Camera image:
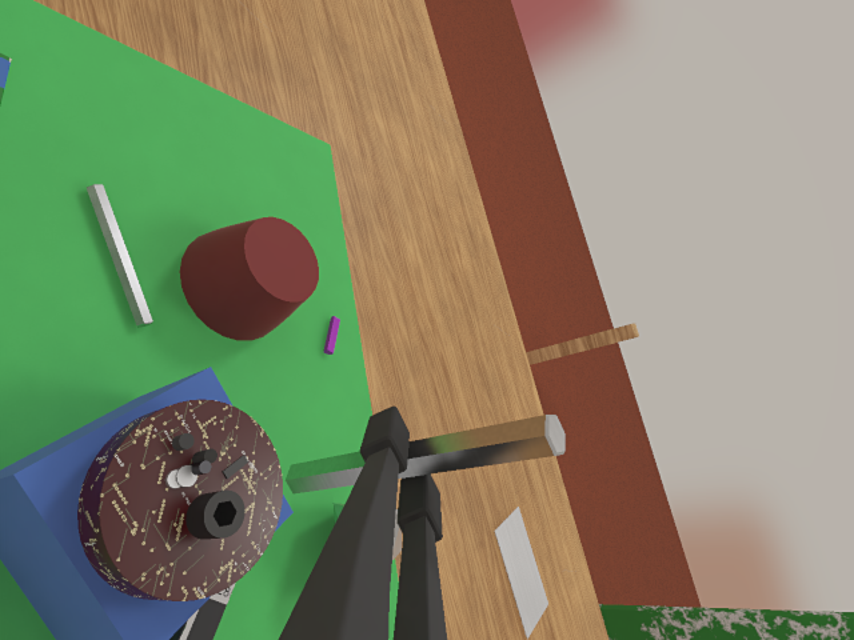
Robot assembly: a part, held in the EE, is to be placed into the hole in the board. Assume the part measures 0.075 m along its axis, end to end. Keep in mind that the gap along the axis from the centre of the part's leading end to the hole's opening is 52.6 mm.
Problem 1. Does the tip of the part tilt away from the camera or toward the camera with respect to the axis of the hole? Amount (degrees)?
0°

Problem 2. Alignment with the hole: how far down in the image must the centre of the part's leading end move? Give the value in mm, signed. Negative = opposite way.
7.1

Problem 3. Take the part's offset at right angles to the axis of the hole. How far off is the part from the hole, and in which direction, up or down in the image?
7.1 mm up

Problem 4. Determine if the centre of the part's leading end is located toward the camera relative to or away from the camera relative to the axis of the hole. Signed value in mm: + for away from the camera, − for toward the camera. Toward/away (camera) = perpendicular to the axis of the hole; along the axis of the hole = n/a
-11.2

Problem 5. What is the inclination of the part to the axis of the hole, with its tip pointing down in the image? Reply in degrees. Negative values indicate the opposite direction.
0

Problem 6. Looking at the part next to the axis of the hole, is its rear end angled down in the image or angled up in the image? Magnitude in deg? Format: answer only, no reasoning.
0°
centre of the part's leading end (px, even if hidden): (297, 478)
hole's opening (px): (225, 513)
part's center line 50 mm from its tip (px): (447, 452)
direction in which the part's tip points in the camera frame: [-0.79, 0.28, 0.55]
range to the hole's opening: 19.5 cm
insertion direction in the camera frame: [-0.79, 0.28, 0.55]
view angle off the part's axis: 39°
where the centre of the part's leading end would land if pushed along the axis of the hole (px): (193, 495)
